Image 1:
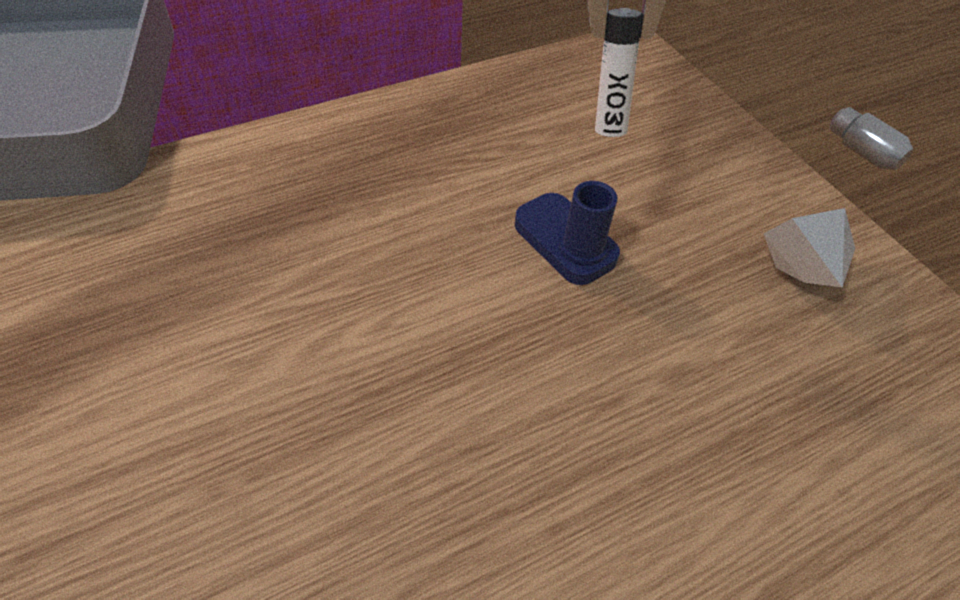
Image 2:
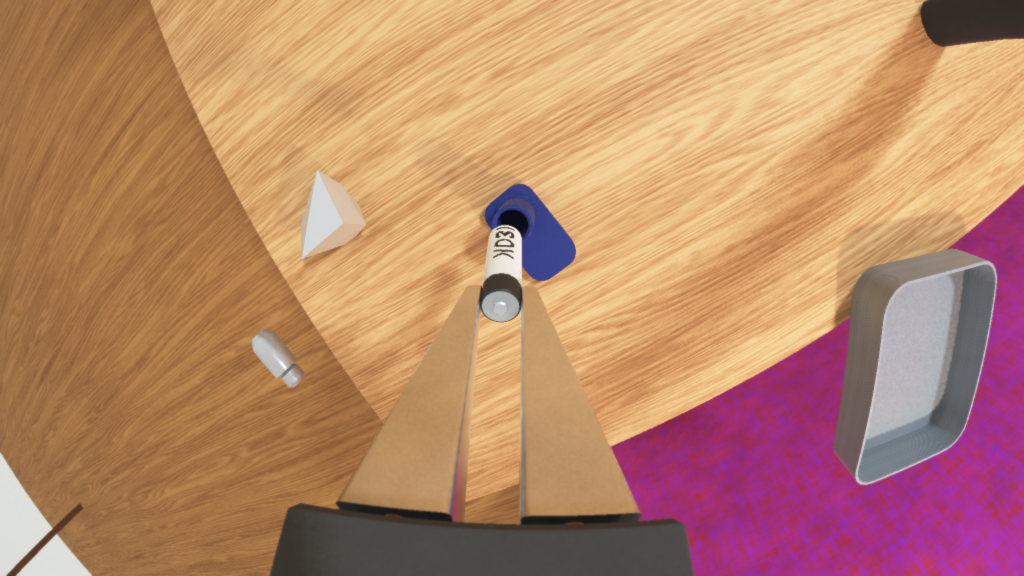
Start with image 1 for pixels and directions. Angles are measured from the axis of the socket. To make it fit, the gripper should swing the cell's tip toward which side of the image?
Left
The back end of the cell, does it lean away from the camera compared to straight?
Yes
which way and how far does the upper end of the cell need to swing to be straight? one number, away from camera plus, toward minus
-15°
